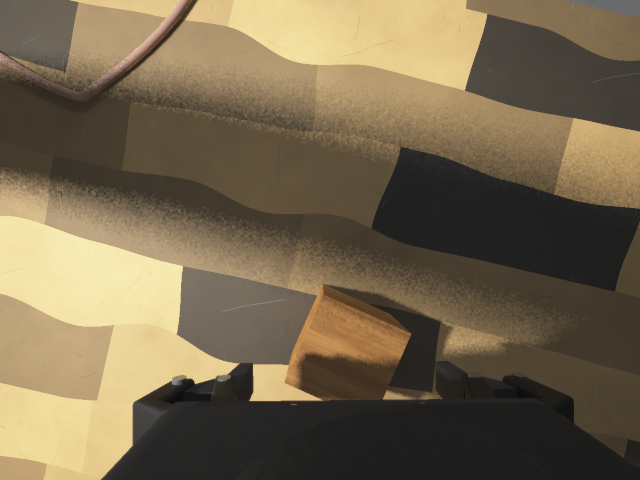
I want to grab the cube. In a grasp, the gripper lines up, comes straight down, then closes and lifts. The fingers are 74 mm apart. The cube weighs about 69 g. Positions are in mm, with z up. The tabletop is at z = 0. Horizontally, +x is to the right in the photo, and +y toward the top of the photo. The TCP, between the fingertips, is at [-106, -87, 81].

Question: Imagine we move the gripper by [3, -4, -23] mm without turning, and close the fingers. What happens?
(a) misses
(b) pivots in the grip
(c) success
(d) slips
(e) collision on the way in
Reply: a
